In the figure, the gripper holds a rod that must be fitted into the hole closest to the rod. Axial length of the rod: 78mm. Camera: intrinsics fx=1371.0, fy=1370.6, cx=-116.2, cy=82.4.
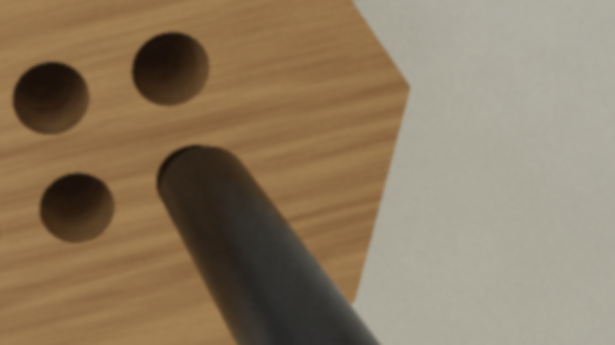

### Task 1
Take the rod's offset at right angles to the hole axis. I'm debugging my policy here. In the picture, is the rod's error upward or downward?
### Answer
Downward
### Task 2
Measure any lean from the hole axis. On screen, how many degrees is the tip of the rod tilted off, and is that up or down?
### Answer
3°, down
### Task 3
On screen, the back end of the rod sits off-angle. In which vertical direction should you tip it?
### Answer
Down
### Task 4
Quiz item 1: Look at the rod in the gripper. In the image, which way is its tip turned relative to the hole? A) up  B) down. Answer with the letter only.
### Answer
B
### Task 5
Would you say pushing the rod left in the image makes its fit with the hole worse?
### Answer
Yes
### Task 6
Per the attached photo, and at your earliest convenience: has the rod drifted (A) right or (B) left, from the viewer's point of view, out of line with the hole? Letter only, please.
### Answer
B
